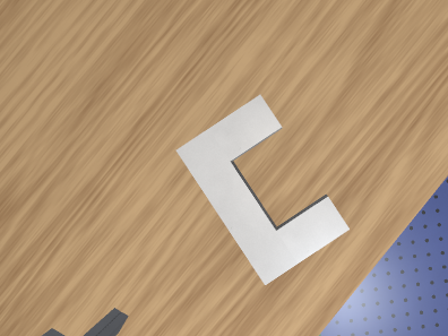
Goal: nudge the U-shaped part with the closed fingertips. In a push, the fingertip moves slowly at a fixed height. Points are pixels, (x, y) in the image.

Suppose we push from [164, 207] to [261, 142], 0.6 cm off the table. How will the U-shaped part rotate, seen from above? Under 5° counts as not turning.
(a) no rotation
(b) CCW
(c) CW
c
